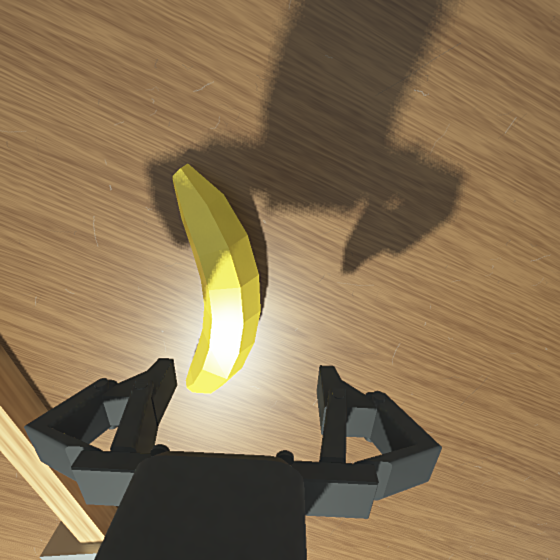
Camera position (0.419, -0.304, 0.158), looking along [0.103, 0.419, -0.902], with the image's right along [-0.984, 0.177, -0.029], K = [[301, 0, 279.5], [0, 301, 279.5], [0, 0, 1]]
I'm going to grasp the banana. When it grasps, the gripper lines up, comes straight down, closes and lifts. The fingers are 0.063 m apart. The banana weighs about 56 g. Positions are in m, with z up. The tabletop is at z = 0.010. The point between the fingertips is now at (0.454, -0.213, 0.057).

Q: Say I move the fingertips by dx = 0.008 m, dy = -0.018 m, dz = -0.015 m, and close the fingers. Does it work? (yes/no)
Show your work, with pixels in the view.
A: Open fingertips: (157, 322) and (292, 328)
Their height above the table: 0.032 m
Way in: clear.
Between the pads: nothing. They close 0.006 m short of it.
Answer: no

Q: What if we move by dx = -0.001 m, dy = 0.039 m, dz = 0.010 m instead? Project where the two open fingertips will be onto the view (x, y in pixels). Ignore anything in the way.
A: (197, 450) and (332, 457)

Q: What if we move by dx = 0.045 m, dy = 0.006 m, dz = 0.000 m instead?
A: (88, 393) and (222, 400)
